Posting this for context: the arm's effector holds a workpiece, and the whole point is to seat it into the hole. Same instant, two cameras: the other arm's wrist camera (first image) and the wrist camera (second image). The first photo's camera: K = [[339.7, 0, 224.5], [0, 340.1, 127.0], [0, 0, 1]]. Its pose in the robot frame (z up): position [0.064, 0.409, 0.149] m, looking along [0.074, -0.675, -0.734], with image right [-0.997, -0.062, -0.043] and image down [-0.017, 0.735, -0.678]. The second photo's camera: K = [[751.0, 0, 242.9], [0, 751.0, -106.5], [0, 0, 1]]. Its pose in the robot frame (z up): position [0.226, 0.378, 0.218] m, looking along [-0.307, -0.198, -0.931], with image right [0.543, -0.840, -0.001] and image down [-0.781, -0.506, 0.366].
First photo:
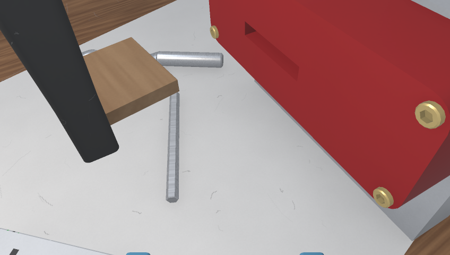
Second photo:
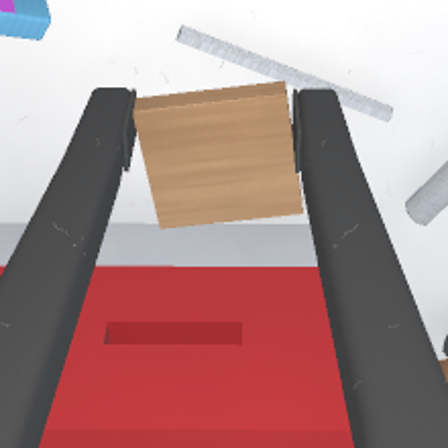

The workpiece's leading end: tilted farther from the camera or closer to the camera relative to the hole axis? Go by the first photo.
Farther
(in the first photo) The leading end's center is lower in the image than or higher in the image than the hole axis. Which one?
Higher
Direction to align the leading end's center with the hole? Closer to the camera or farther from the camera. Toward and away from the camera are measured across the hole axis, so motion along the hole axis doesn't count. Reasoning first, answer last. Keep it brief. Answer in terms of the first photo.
The first photo: leading end at (154, 62), hole at (269, 49)
The second photo: leading end at (231, 213), hole at (174, 332)
Let g be the gap along the axis, d the offset away from the first photo's camera, and s the offset downward in the first photo
s ≈ -10.5 mm
In the first photo it looks 43.6 mm out along the axis: 0.87 g + 0.49 d + 0.02 s = 43.6
In the second photo it looks 15.8 mm across the axis (right is positive): 0.86 d - 0.51 s = 15.8
Solving: g = 43.5 mm, d = 12.1 mm
Answer: Closer
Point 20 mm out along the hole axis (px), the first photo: (226, 65)
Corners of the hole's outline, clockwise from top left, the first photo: (244, 21), (299, 66), (297, 81), (244, 35)
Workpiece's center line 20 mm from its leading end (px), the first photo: (106, 83)
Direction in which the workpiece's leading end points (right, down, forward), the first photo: [0.80, -0.46, 0.39]
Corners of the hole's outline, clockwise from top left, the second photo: (107, 321), (242, 322), (242, 344), (103, 344)
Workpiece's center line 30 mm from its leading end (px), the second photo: (213, 118)
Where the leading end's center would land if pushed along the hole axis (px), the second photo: (231, 335)
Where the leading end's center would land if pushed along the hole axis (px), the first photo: (248, 29)
